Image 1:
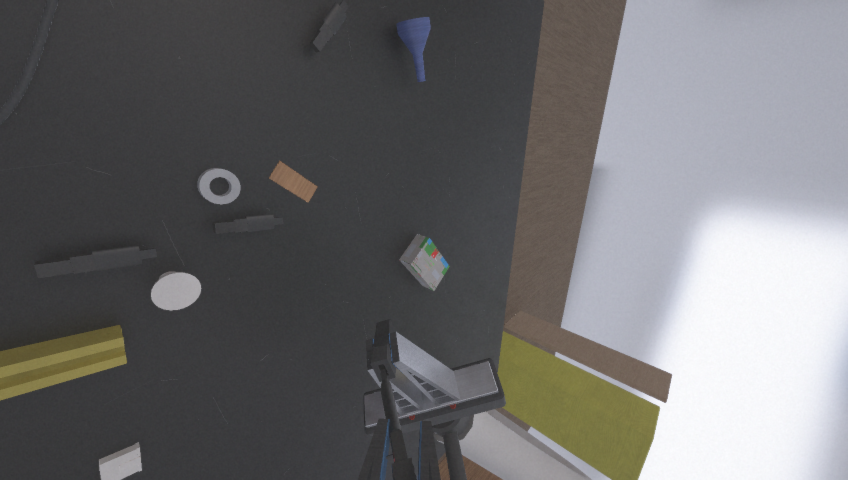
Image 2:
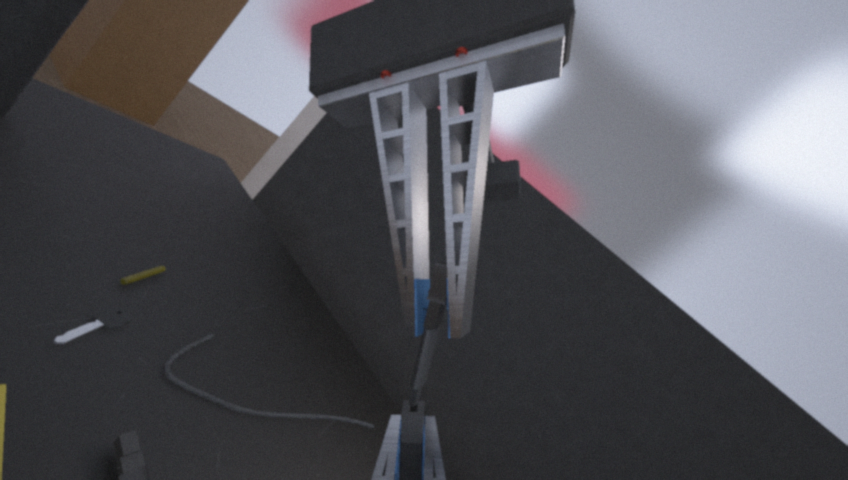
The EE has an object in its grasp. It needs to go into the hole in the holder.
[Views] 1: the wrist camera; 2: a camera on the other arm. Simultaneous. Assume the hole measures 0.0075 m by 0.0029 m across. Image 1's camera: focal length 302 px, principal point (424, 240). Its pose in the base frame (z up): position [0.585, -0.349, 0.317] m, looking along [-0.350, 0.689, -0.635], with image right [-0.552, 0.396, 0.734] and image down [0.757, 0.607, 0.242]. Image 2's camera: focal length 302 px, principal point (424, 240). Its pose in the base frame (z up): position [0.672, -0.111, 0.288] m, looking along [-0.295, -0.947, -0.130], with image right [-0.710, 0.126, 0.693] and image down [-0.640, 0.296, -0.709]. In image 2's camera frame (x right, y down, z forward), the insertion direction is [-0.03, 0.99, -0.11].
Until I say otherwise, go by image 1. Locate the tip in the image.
(383, 374)
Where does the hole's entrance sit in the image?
(383, 370)
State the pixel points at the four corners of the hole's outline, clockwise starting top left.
(377, 366), (383, 364), (388, 375), (383, 376)
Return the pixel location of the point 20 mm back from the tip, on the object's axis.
(390, 410)
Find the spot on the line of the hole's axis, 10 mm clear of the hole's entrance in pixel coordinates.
(381, 386)
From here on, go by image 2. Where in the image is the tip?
(413, 402)
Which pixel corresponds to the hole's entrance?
(413, 407)
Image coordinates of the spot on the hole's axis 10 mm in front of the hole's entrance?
(414, 382)
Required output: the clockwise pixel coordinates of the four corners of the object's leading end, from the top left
(413, 397), (419, 399), (413, 407), (408, 405)
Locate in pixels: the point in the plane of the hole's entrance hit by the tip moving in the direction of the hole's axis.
(413, 407)
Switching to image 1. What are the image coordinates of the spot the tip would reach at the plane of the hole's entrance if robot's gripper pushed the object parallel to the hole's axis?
(383, 370)
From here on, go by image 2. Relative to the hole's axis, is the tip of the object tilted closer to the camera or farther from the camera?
farther
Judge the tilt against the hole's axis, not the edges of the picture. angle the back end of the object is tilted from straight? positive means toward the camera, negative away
+9°
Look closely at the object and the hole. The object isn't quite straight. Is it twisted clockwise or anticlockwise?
clockwise
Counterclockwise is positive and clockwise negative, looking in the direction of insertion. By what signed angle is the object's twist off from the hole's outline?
-16°
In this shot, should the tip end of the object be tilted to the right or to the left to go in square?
It should be tilted to the right.
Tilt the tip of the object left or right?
Right
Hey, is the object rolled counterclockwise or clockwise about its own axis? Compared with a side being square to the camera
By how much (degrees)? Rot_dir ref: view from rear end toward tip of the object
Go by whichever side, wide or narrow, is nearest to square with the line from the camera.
Can't tell exactly from this view: probably between 35° clockwise and 7° clockwise. A closer look or another angle would help.
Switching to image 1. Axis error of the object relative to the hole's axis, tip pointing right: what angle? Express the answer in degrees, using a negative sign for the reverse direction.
-14
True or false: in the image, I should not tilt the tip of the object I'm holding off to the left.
True
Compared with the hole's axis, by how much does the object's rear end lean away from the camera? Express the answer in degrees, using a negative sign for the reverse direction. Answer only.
3
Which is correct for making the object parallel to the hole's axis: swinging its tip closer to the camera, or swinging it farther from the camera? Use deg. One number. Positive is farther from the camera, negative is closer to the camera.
3
